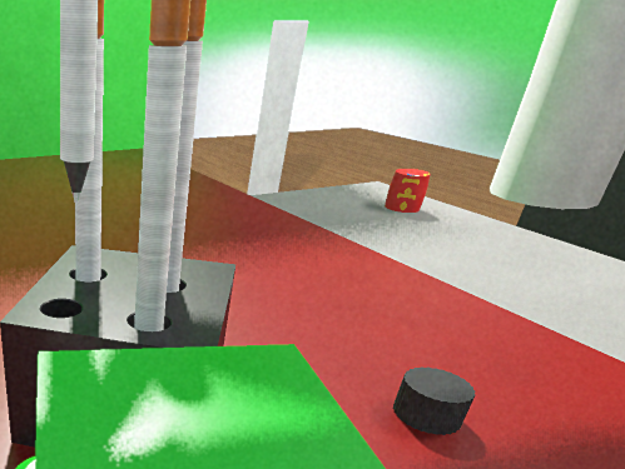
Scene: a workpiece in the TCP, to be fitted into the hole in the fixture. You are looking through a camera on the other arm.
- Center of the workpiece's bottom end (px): (76, 201)
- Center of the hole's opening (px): (61, 307)
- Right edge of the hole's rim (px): (82, 307)
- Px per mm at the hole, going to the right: 3.7
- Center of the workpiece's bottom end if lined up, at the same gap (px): (58, 198)
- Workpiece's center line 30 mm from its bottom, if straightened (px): (74, 56)
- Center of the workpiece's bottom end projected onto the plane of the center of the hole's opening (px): (77, 313)
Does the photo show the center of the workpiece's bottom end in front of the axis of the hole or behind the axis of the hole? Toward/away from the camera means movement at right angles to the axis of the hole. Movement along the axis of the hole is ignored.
In front
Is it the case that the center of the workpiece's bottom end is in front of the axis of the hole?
Yes
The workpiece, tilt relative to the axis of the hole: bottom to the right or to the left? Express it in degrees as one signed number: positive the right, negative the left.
-1
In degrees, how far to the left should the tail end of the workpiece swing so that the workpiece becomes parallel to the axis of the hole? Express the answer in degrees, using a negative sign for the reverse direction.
1
